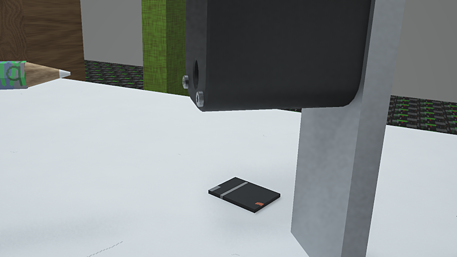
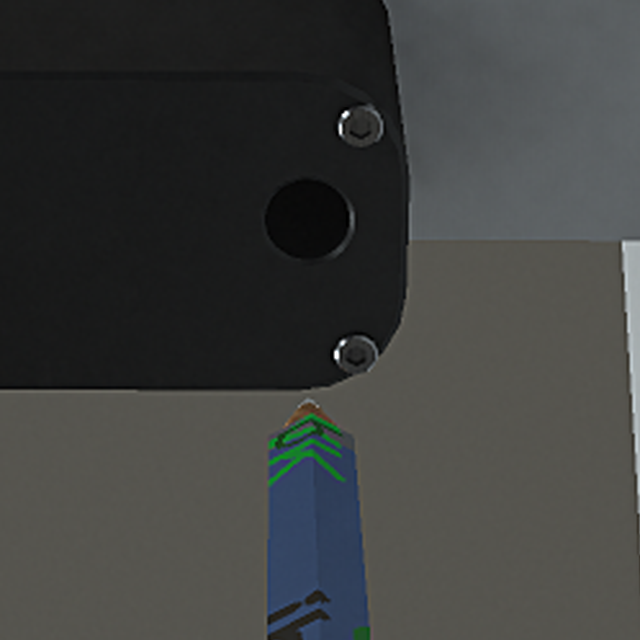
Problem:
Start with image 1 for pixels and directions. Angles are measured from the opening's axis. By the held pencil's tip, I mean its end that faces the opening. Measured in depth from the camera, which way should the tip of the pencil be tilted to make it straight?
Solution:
Toward the camera
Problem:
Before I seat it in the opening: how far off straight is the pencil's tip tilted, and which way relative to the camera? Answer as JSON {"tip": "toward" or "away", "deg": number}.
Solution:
{"tip": "away", "deg": 3}
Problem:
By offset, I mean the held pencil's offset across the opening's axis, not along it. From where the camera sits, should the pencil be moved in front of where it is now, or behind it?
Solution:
in front
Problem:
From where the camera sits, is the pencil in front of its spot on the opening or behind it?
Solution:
behind
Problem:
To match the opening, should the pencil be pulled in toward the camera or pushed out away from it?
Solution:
Pulled in
